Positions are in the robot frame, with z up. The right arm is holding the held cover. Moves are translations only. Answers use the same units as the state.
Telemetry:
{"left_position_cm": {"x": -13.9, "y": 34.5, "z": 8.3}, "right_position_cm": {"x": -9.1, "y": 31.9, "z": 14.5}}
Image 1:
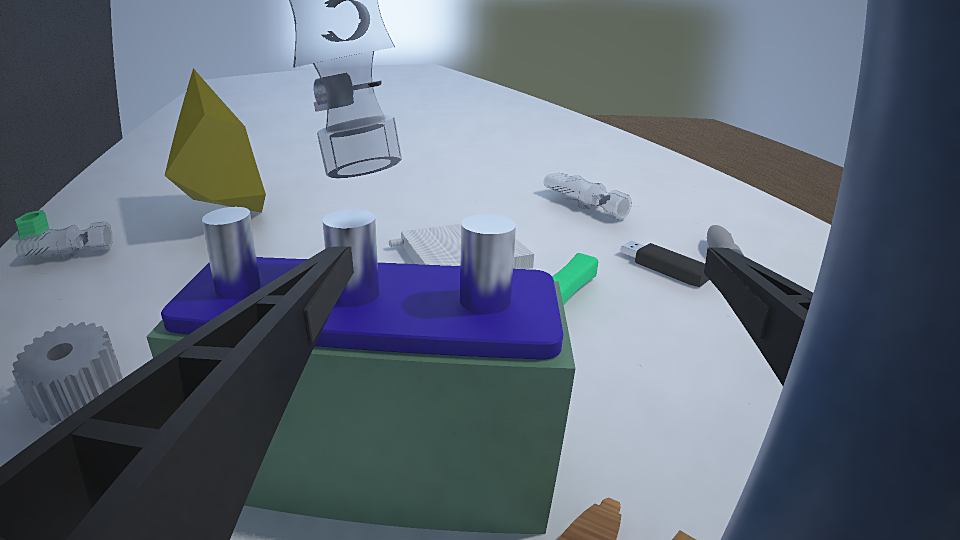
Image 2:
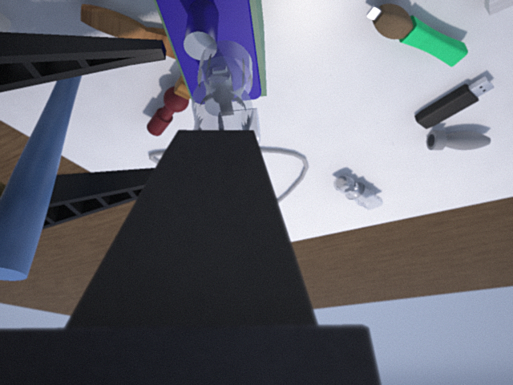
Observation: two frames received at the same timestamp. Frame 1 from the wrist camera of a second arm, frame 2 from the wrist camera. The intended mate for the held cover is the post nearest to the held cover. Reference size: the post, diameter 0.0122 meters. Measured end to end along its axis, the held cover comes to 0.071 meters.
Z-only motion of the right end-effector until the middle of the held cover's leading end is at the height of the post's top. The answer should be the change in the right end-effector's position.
{"x": 0.0, "y": 0.0, "z": -0.9}
